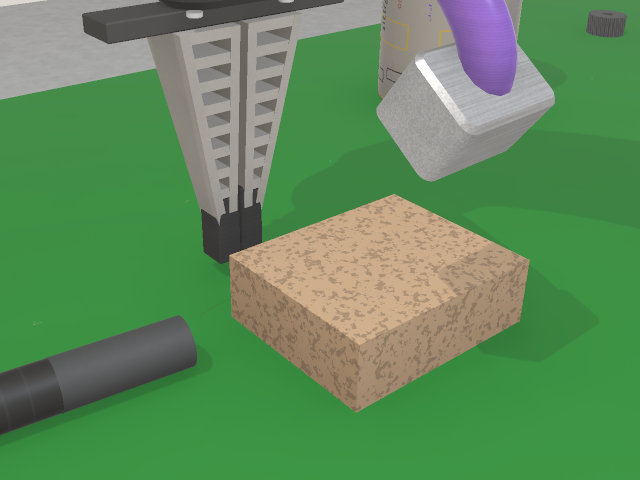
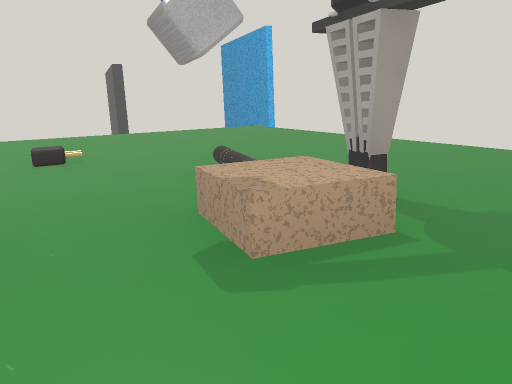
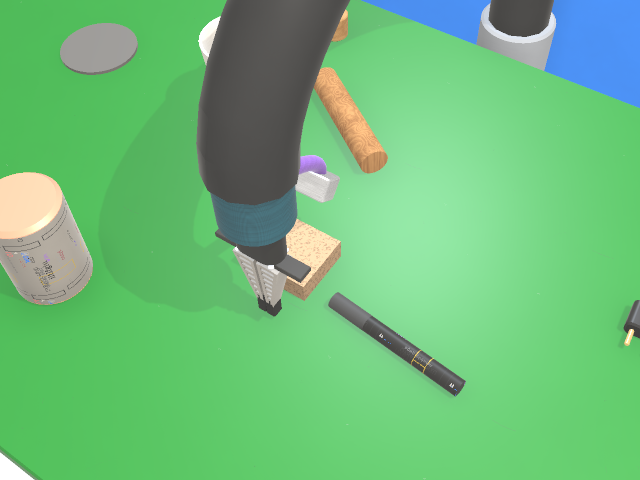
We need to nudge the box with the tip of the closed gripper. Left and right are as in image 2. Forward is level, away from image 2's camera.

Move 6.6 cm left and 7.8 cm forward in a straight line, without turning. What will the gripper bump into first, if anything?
The marker
